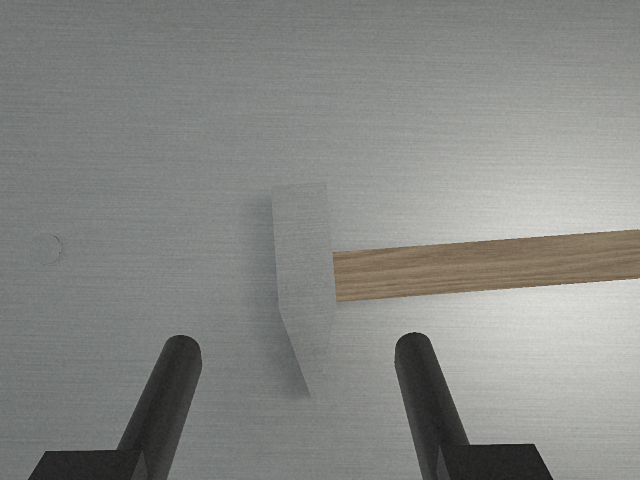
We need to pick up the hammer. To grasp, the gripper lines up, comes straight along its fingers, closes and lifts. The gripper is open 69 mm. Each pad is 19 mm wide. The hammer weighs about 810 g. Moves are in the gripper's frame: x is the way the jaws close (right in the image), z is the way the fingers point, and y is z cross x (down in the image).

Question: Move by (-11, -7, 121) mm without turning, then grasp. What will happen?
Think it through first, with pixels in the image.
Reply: Open fingertips: (223, 217) and (343, 216)
Their height above the table: 20 mm
Way in: clear.
The fingers overlap it by 18 mm from their tips.
Width at the pads: 34 mm
Once gripped, the pads press on it about 10° from head-on.
Weight: about 810 g
Center of mass: (322, 271)
That's more twist than the pads can resist.
Answer: It swings in the fingers, since they grip too far from its center of mass.
